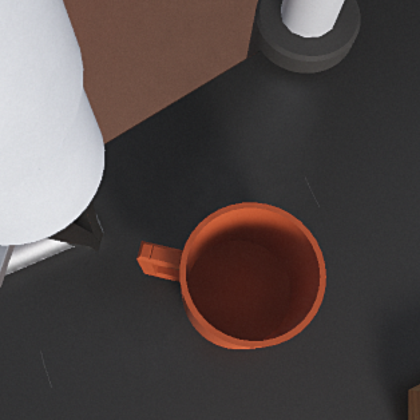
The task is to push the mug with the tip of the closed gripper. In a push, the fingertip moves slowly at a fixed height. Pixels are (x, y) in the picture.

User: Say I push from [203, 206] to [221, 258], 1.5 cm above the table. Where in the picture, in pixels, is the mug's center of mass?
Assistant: [235, 282]

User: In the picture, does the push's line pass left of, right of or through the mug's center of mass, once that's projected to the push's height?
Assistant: Through it

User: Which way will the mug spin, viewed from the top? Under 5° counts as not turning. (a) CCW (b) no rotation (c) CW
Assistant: b
